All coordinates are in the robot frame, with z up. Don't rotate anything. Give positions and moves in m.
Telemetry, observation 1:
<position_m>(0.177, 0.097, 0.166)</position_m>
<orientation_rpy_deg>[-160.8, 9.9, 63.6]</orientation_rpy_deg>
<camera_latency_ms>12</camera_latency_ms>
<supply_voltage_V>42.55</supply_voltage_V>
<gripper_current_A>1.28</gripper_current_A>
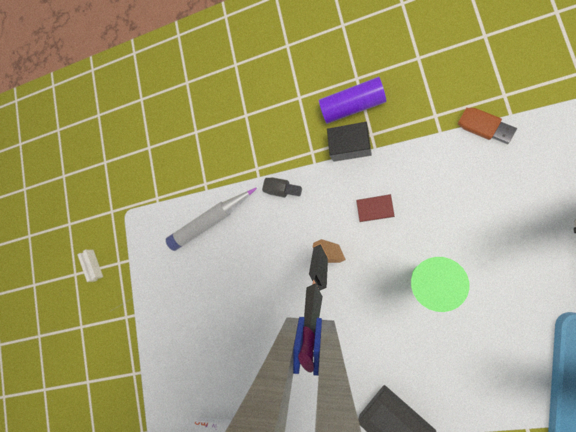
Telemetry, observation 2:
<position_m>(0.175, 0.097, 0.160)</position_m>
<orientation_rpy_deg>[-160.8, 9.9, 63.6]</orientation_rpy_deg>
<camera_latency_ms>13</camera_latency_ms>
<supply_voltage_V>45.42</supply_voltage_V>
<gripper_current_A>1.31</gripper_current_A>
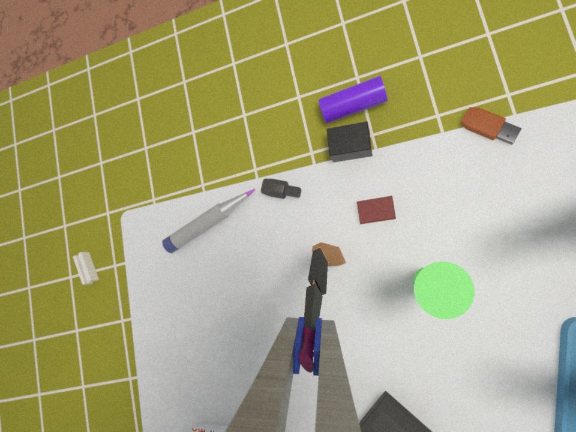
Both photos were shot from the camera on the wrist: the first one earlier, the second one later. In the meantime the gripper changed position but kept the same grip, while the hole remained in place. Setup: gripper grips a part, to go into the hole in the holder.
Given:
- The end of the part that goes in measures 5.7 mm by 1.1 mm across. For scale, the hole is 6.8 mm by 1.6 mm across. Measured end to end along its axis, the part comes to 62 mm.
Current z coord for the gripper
0.160

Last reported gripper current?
1.31 A

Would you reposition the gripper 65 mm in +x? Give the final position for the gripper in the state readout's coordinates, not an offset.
(0.240, 0.097, 0.160)
